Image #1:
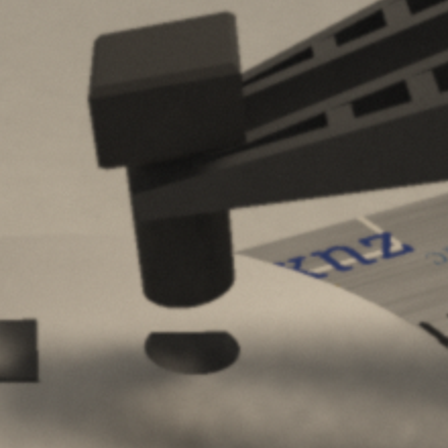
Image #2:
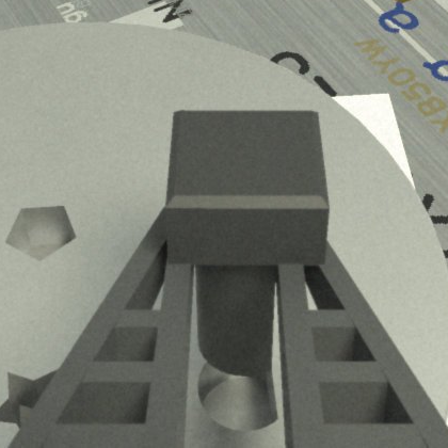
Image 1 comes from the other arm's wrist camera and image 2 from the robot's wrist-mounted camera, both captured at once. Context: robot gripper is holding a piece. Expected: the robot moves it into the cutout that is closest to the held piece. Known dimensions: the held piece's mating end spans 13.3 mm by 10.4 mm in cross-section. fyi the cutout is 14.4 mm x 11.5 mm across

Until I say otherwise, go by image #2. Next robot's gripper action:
Tilt the piece's tail end 11 degrees toward the viewer, pivoting on its bottom. Twist it 5 degrees anticlockwise, as seen from its tail end. Move the piece 1.5 mm toward the viewer. Then slide it straight in.
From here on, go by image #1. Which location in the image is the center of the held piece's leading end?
(188, 284)
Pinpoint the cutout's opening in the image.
(191, 347)
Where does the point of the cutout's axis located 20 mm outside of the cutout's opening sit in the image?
(205, 226)
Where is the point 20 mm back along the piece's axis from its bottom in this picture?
(174, 155)
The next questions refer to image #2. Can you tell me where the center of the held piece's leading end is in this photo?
(244, 340)
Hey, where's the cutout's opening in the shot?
(245, 386)
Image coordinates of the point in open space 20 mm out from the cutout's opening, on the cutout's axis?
(247, 316)
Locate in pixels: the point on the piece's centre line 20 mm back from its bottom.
(245, 238)
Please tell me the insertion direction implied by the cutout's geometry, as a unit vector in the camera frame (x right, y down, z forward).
[-0.01, 0.65, 0.76]
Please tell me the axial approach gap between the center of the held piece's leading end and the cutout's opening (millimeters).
11.0
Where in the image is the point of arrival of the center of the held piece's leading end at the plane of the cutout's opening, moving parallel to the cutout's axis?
(242, 376)
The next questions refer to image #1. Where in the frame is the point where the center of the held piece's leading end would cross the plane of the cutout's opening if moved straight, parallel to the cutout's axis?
(181, 348)
